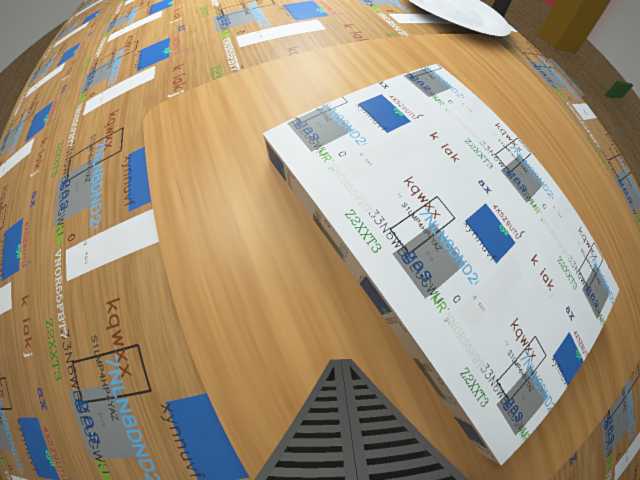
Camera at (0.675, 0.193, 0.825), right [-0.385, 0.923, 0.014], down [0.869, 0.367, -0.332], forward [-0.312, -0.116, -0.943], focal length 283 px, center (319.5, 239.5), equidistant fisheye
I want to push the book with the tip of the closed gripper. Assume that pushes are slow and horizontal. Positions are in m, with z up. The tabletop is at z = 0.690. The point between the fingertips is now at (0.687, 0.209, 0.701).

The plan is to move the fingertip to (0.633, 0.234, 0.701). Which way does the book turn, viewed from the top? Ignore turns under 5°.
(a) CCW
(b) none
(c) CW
b
